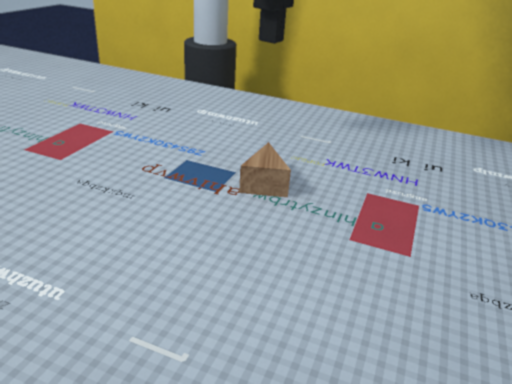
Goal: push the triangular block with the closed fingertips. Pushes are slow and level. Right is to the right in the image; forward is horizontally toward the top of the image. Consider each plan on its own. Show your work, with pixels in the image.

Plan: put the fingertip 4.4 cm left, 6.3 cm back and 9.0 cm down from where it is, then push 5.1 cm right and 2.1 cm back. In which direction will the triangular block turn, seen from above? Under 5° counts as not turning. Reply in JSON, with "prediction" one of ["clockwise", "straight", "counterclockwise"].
Center of mass: (265, 172)
Path: (216, 155) to (272, 169)
Looking along the push, its line passes 1.3 cm left of the center of mass.
Pushing on the left turns it clockwise.
Answer: {"prediction": "clockwise"}

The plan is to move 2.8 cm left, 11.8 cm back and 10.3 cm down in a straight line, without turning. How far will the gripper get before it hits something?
Path of the gripper's tip: (270, 41) to (231, 199)
Height above the table: 10.1 cm to -0.2 cm
After 11.8 cm, a finger hits the triangular block at (255, 152).
Answer: About 11.8 cm
